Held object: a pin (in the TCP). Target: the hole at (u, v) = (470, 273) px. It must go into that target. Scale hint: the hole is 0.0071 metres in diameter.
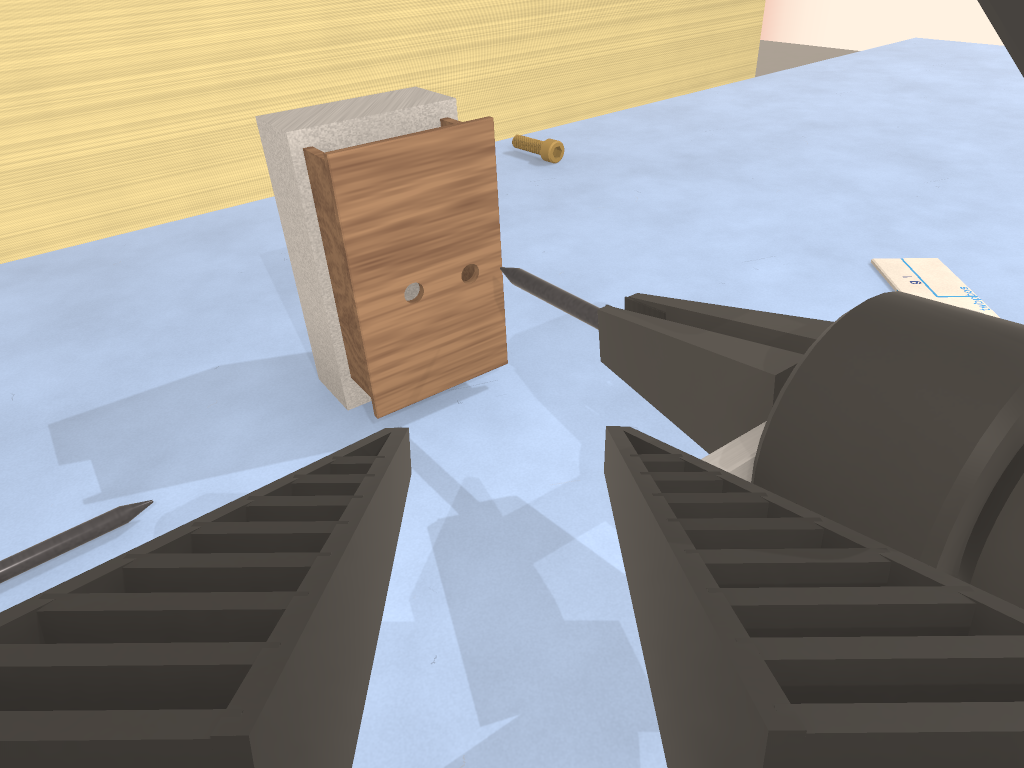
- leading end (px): (500, 268)
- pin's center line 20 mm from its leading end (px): (539, 288)
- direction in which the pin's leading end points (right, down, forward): [-0.61, -0.42, 0.67]
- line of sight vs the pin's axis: 42°
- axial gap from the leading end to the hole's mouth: 7.9 mm
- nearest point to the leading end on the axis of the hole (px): (483, 281)
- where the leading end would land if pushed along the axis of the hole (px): (487, 260)
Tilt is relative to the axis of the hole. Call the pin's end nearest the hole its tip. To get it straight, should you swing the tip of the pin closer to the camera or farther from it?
farther
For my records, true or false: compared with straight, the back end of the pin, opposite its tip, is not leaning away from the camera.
False
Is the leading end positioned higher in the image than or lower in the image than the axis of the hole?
higher
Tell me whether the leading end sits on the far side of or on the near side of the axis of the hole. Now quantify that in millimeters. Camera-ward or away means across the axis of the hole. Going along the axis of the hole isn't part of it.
3.6 mm to the far side
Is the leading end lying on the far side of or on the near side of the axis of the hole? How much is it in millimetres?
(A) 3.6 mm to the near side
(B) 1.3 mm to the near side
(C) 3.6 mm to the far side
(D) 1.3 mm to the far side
C
